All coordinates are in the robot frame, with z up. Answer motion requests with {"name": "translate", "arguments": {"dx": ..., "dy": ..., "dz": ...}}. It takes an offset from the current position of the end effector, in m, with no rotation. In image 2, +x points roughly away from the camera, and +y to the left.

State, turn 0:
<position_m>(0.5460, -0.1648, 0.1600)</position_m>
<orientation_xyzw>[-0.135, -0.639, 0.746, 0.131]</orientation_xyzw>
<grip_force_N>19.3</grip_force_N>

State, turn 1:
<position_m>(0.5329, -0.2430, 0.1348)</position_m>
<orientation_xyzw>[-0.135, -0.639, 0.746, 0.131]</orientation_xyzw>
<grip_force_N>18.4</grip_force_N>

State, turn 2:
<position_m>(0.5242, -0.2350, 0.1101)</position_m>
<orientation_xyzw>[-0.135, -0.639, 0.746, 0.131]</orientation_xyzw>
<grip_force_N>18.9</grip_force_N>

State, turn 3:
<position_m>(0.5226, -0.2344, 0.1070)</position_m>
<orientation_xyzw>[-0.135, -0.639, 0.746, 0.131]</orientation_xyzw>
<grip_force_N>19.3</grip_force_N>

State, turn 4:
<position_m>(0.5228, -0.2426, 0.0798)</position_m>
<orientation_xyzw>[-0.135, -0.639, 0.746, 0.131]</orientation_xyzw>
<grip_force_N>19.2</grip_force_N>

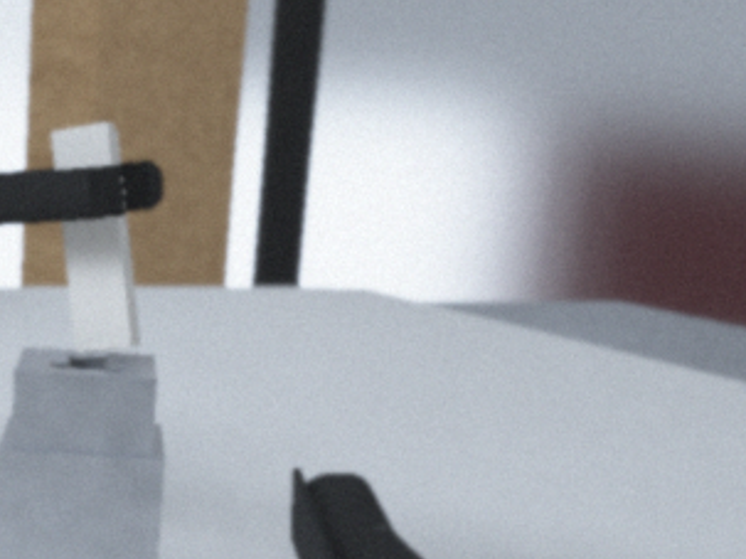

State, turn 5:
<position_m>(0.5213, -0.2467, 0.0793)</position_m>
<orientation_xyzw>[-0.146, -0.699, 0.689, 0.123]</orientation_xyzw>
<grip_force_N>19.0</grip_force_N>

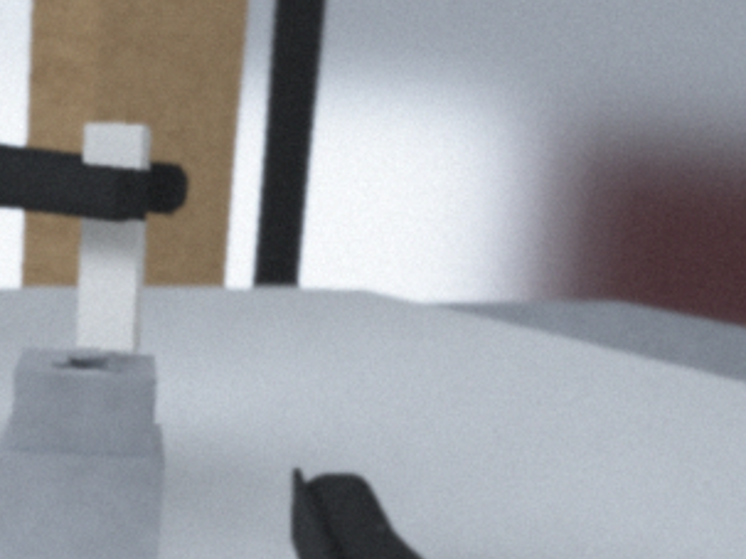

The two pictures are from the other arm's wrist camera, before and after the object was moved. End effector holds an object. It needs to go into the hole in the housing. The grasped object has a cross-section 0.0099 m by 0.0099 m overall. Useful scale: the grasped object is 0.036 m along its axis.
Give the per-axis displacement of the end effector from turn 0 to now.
(-0.0247, -0.0819, -0.0807)

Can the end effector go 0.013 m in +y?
{"name": "translate", "arguments": {"dx": 0.0000, "dy": 0.0130, "dz": 0.0000}}
